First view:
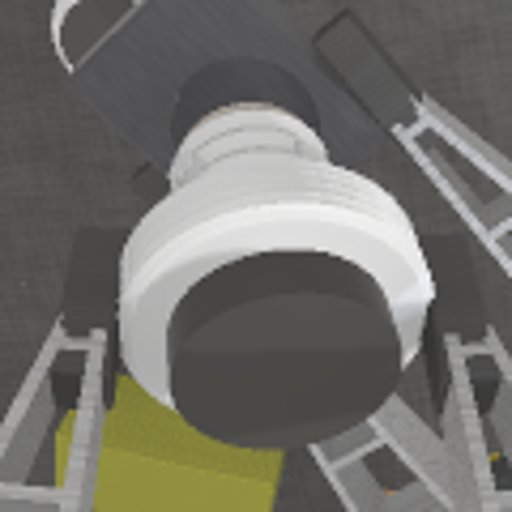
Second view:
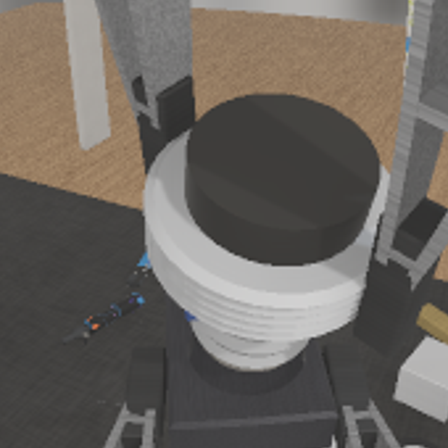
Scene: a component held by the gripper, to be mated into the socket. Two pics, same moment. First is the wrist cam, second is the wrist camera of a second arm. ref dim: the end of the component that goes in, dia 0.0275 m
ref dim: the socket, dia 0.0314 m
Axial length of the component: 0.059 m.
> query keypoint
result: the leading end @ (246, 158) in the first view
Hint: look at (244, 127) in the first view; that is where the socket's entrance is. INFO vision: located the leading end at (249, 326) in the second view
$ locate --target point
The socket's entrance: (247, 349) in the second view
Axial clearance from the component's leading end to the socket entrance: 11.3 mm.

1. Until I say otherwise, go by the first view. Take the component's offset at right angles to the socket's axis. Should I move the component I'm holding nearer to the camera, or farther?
I should move it nearer.

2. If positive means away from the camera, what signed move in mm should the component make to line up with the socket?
-1.2 mm

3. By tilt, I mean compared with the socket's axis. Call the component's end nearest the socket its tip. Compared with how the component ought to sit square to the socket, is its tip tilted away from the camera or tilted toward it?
Toward it

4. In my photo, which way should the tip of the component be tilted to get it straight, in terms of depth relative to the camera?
Away from the camera

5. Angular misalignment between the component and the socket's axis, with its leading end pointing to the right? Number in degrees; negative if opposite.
-13.0

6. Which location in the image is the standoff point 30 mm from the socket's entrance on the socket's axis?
(228, 195)

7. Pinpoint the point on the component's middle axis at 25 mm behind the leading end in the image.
(261, 237)

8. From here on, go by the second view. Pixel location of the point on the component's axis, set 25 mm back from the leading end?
(262, 268)

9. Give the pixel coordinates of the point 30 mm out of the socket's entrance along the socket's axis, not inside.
(252, 263)

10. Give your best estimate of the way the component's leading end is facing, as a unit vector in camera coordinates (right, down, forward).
[-0.06, 0.72, 0.69]

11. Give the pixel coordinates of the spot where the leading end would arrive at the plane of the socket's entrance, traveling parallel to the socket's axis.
(247, 355)

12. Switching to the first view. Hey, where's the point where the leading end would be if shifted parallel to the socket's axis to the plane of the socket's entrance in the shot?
(252, 134)

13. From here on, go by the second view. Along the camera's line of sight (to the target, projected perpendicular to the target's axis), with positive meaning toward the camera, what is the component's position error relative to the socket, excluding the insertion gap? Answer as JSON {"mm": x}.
{"mm": 2.2}

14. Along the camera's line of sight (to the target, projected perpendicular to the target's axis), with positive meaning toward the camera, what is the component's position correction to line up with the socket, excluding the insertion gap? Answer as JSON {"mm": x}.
{"mm": -2.2}
